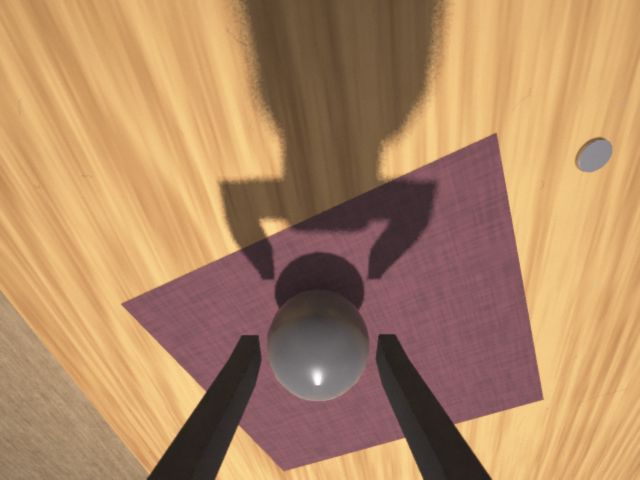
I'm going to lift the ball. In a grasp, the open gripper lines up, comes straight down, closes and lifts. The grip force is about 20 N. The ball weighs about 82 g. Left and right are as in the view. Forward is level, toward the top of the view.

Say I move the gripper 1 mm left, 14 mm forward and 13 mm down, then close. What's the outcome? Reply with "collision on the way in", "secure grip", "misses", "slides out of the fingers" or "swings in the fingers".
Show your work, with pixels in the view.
Open fingertips: (260, 311) and (371, 311)
Their height above the table: 38 mm
Way in: clear.
The fingers overlap it by 19 mm from their tips.
They meet a corner or a slope.
That's too steep for friction to hold.
Answer: slides out of the fingers
